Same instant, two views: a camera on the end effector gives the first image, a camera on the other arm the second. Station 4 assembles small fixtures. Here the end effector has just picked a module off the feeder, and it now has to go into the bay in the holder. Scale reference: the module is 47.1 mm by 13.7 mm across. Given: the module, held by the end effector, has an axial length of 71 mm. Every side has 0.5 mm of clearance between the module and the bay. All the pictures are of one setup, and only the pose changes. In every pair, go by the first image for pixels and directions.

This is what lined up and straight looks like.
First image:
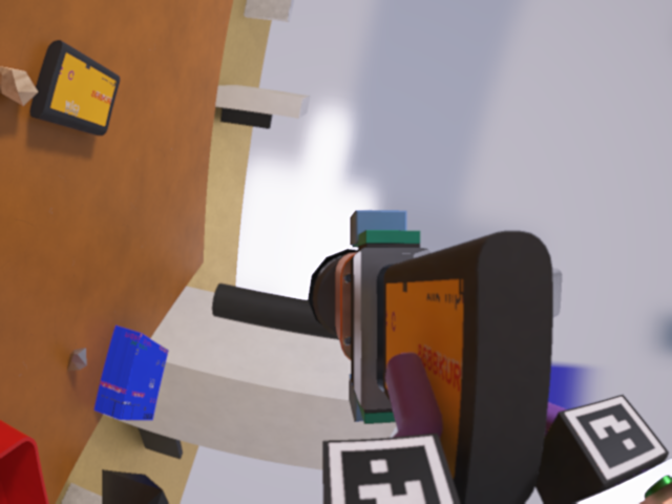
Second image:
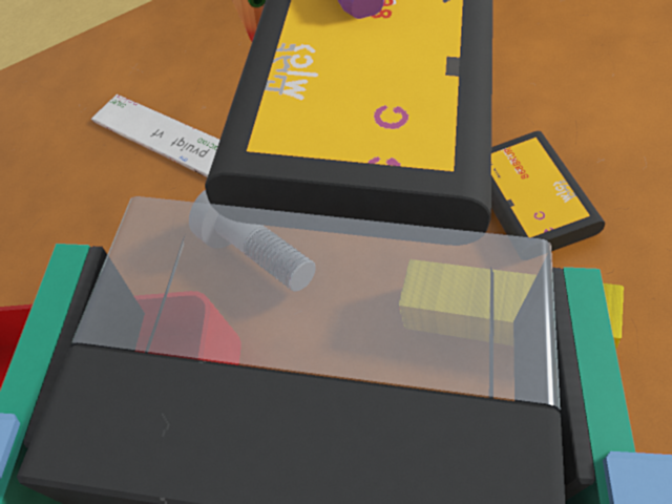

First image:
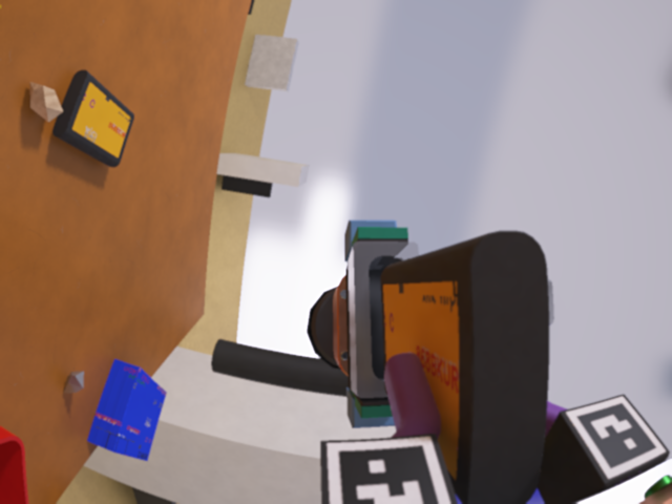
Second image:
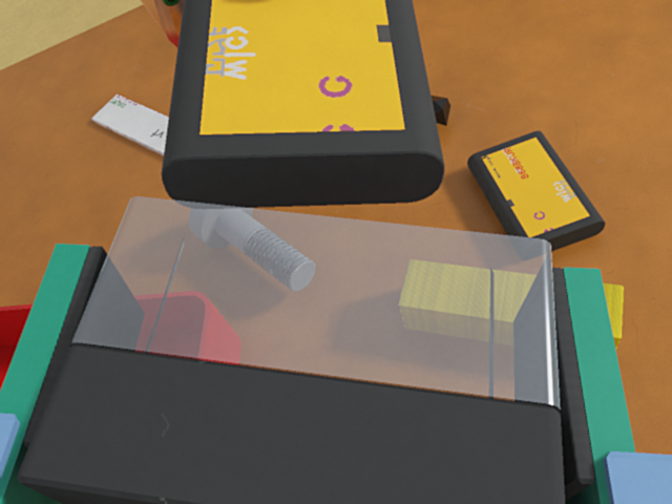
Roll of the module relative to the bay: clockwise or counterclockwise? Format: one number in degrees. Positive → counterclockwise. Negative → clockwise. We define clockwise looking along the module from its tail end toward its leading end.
2.3
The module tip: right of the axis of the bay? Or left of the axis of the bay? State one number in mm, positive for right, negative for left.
1.4
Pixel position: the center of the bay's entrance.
(389, 317)

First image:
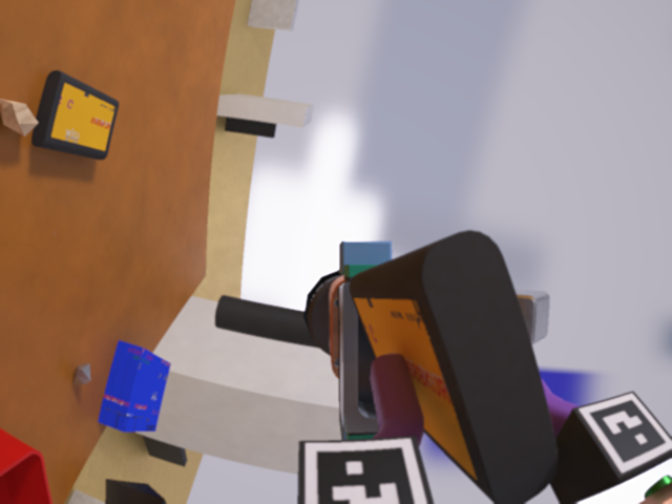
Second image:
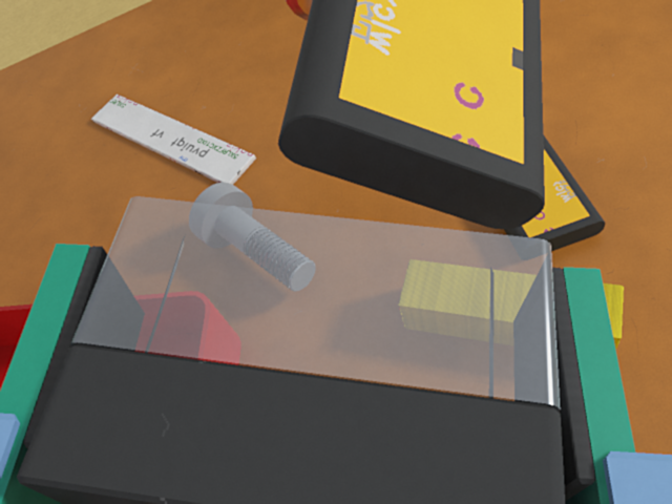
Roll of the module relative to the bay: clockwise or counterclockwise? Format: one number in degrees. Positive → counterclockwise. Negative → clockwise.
20.8
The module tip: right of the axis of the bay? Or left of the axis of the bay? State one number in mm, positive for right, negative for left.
1.0
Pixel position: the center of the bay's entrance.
(377, 359)
